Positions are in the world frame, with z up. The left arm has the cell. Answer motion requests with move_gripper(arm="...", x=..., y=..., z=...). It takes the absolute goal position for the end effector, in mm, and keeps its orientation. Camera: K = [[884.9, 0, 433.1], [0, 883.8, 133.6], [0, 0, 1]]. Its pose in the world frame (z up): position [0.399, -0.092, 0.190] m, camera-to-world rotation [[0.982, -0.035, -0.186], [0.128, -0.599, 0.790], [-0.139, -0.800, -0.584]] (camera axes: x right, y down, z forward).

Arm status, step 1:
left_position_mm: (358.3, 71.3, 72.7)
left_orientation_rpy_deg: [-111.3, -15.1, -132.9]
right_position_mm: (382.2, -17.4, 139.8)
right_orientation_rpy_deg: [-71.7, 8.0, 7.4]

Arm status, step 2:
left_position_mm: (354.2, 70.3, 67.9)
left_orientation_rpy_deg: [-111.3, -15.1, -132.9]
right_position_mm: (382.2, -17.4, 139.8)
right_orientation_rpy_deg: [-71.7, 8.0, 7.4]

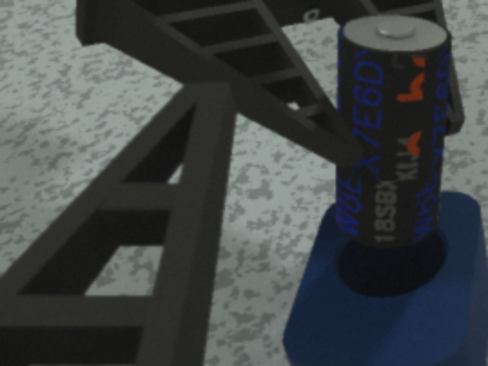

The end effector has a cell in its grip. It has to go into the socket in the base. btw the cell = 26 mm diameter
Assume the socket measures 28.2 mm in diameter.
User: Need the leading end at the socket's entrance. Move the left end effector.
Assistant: move_gripper(arm="left", x=353.4, y=69.5, z=56.7)

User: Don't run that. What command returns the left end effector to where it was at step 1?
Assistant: move_gripper(arm="left", x=358.3, y=71.3, z=72.7)
